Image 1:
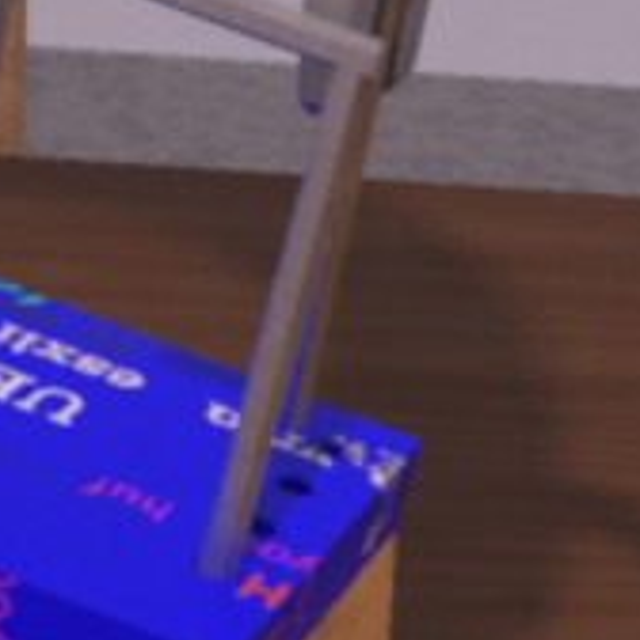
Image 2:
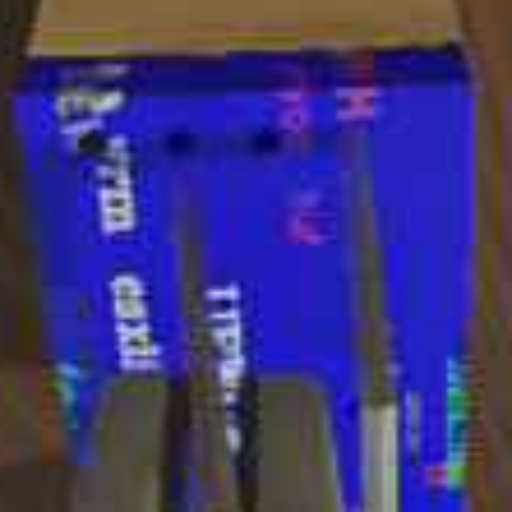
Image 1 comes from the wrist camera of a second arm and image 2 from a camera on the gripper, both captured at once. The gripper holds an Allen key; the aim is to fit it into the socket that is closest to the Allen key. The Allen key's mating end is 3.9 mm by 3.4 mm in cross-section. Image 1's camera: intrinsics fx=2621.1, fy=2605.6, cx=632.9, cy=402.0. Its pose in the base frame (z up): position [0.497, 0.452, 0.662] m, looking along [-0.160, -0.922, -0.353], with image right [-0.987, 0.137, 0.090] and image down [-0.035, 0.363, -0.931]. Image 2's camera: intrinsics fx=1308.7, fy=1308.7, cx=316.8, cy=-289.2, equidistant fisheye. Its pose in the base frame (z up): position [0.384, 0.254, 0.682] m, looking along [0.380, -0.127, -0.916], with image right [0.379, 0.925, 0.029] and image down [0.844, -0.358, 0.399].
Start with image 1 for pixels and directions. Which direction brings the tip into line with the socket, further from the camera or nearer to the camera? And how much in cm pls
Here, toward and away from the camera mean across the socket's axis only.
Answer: Further, 0.02 cm

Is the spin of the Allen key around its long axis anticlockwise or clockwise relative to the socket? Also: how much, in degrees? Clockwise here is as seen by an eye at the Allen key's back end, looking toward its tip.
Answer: Can't tell exactly from this view: somewhere between 29° clockwise and 8° anticlockwise. I'd look again from closer, or from another side.

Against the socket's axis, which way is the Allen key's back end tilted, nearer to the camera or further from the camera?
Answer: Nearer

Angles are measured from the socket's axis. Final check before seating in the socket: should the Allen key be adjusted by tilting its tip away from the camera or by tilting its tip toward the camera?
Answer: It should be adjusted by tilting its tip 7° toward the camera.

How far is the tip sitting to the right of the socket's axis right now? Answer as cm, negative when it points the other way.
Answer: -0.27

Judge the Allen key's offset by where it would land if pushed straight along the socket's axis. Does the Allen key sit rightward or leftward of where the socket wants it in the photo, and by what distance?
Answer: Leftward, 2.7 mm

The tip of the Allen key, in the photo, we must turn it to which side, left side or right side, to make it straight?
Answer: left

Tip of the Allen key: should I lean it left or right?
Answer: Left.

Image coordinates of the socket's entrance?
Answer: (295, 485)

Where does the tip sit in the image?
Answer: (286, 421)

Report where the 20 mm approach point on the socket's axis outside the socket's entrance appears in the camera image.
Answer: (344, 317)

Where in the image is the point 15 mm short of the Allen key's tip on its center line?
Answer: (314, 299)

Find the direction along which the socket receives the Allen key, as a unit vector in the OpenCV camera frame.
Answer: [-0.30, 0.88, 0.38]

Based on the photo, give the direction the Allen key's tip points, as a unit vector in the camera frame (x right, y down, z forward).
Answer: [-0.25, 0.83, 0.49]

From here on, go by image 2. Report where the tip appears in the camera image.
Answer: (183, 188)

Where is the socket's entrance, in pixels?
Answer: (179, 144)

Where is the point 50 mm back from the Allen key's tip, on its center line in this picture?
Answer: (213, 458)

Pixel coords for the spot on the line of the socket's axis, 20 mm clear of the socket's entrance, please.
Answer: (166, 227)

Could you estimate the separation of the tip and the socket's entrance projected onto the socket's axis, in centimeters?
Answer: 0.70 cm

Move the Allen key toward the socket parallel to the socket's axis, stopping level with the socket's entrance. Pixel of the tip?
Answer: (186, 160)

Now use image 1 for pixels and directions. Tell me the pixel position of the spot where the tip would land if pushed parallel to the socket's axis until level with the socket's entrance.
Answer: (270, 479)

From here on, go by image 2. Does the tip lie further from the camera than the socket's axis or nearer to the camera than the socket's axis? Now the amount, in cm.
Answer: Further, 0.24 cm
